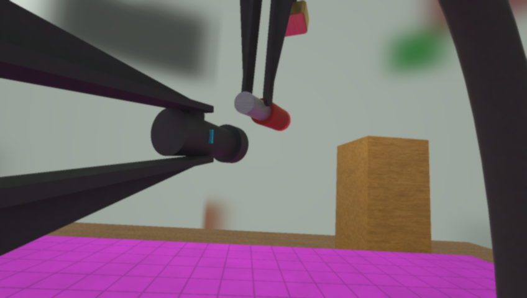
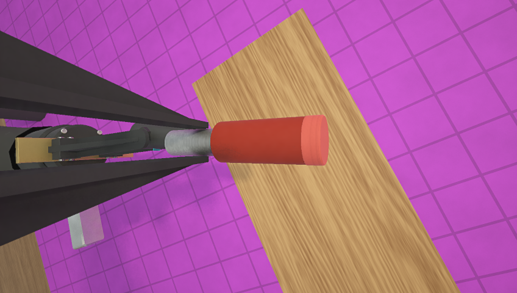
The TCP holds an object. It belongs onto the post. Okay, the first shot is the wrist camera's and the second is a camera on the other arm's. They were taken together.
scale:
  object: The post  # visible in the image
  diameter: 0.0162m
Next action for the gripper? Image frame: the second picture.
Swing the object's back end 4° toward the bottom of the picture and 4° away from the viewer, pivoting on its leading end. Shift the object 3 mm toward the bottom of the picture and 31 mm toward the viewer. Then guide it straight on.
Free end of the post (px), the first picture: (244, 102)
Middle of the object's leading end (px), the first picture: (232, 144)
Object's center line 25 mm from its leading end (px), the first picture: (210, 140)
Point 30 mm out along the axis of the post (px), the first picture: (223, 92)
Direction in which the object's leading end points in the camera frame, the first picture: [0.42, 0.10, 0.90]
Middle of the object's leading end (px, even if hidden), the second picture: (196, 138)
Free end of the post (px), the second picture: (174, 143)
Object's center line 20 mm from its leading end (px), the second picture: (175, 137)
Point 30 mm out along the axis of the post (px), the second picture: (142, 143)
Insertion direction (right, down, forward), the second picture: [0.90, -0.01, -0.44]
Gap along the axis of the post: 9 mm
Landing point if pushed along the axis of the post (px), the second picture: (205, 138)
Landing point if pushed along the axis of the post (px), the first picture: (238, 145)
